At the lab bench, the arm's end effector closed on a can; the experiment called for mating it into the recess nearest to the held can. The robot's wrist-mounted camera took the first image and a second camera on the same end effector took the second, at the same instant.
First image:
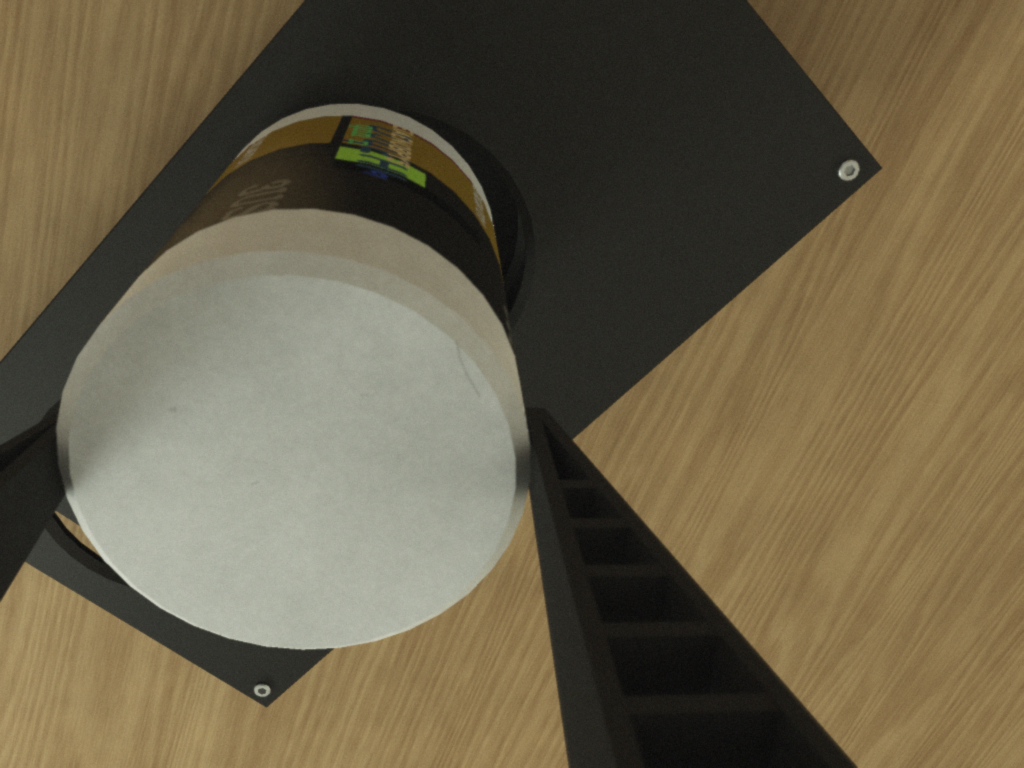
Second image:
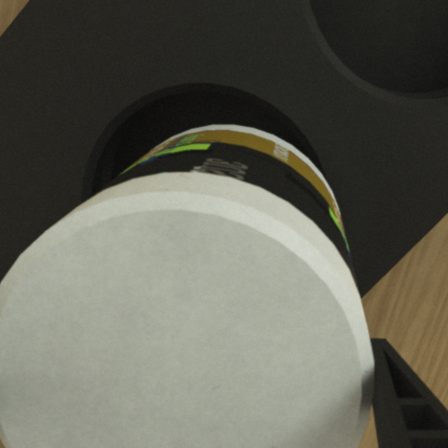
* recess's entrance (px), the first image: (389, 259)
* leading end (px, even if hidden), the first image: (356, 243)
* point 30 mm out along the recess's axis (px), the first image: (381, 314)
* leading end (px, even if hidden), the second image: (230, 238)
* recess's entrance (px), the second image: (207, 210)
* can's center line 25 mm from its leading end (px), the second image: (221, 266)
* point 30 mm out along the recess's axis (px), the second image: (192, 239)
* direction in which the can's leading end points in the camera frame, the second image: [-0.07, -0.34, 0.94]
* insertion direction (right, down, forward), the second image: [-0.07, -0.34, 0.94]
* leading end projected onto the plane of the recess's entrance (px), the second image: (232, 232)
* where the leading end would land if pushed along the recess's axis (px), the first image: (359, 233)

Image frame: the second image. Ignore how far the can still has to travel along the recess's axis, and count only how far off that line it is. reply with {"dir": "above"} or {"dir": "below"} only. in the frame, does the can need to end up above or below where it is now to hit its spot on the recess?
{"dir": "above"}

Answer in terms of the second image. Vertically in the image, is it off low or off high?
Low

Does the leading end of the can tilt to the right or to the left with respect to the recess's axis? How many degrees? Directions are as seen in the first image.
0°

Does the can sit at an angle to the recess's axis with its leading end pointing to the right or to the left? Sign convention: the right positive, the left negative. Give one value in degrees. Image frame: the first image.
0
